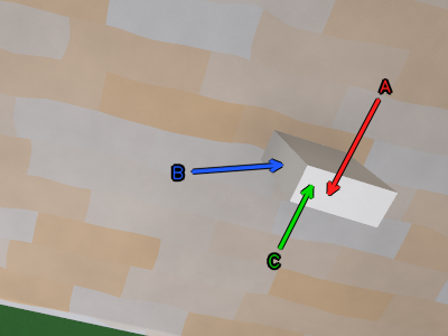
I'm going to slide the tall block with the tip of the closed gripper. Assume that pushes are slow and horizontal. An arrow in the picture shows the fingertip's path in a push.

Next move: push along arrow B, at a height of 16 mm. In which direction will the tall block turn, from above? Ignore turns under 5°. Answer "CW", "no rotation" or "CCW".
no rotation
